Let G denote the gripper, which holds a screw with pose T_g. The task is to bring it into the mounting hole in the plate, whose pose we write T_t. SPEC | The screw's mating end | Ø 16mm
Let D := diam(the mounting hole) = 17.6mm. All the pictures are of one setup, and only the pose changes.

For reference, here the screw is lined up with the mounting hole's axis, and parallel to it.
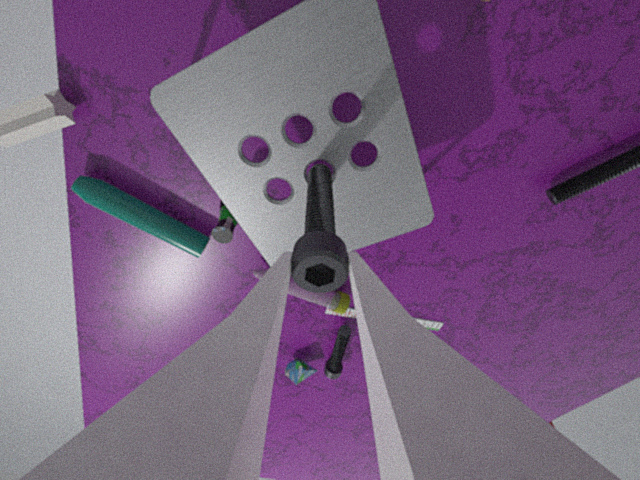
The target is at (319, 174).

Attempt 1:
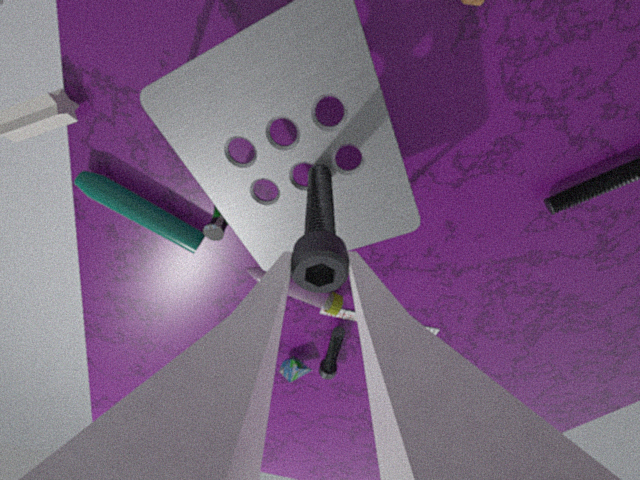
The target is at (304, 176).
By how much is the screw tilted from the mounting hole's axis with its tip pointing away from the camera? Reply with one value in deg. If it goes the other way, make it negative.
1

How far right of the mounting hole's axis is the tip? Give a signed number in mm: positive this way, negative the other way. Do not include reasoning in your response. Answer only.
10

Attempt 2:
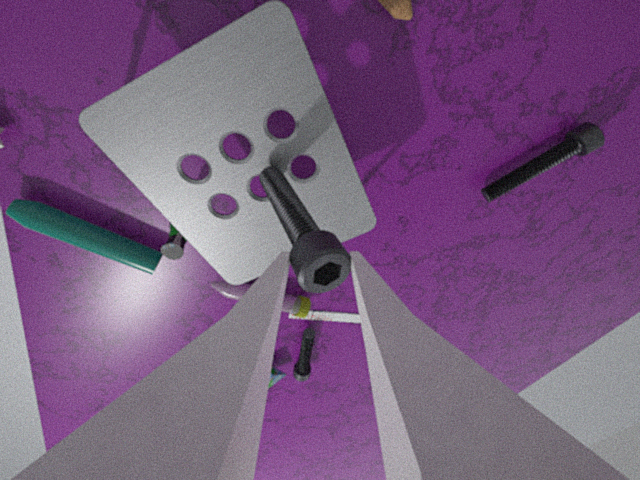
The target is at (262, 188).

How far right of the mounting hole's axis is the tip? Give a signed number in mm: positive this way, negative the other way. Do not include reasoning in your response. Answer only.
5

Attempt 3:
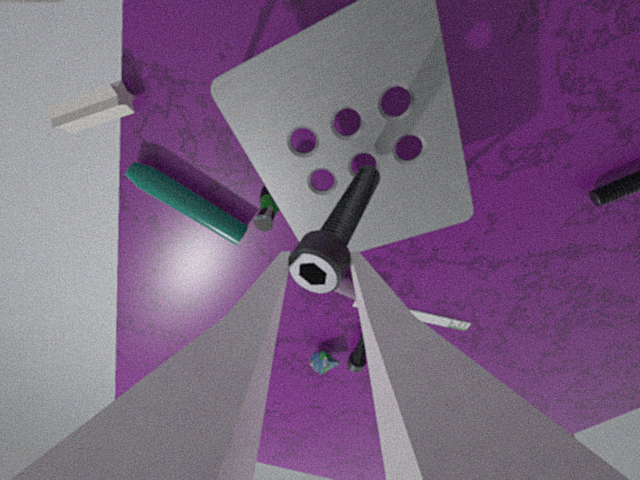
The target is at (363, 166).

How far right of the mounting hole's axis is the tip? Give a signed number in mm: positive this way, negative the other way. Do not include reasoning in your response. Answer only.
3

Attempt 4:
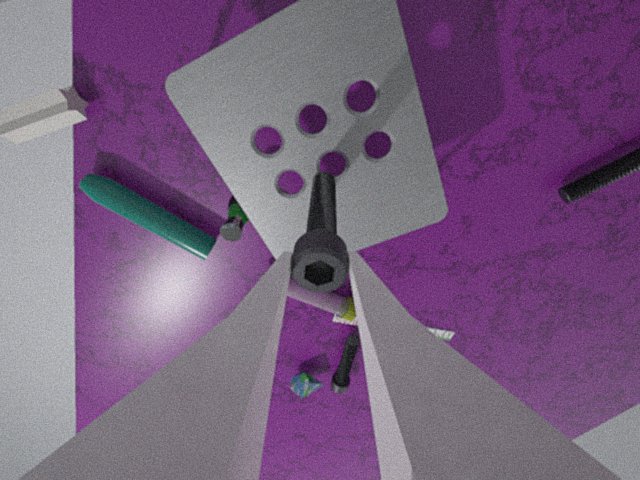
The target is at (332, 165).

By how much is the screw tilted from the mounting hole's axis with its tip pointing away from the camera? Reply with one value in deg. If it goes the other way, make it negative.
0

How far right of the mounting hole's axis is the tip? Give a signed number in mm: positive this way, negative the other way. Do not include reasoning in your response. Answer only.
-6

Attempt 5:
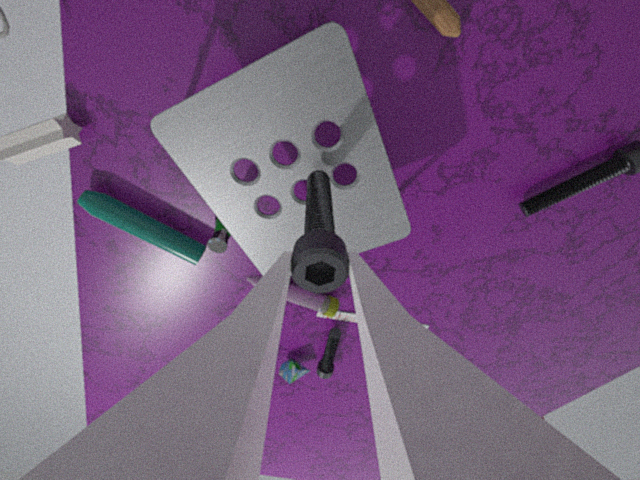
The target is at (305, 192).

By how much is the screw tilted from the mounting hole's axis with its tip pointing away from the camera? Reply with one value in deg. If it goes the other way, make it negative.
3

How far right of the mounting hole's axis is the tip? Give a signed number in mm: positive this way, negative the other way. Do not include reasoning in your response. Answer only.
9

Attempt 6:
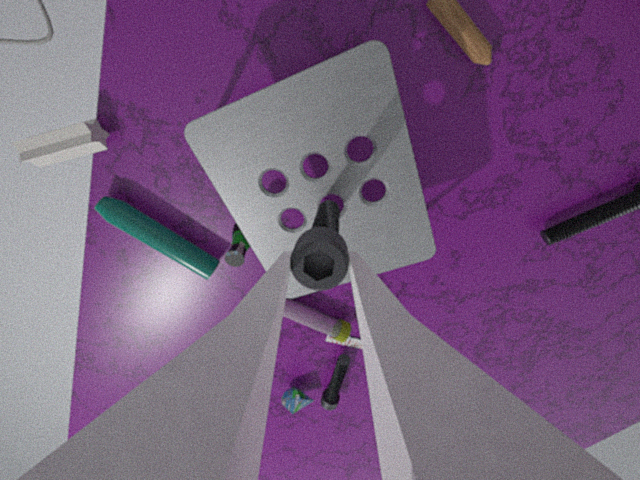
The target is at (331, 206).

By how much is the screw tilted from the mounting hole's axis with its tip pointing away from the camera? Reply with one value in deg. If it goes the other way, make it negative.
13

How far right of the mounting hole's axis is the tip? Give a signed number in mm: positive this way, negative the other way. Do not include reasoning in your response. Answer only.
-2

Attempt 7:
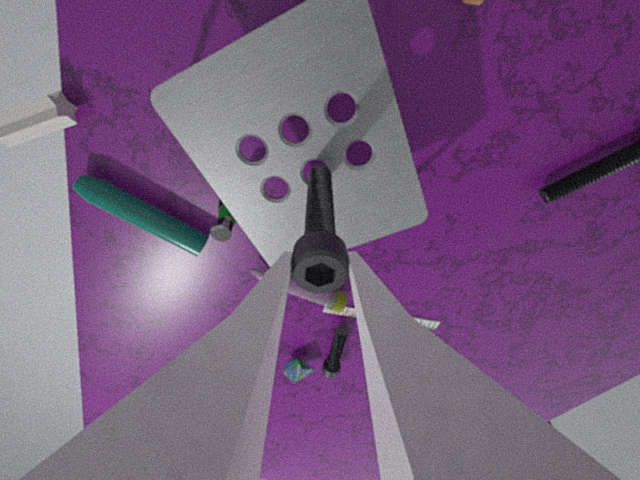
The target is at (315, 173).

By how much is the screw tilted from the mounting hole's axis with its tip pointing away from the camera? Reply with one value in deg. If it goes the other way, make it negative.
0

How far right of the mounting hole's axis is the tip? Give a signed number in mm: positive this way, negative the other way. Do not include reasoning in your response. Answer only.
3
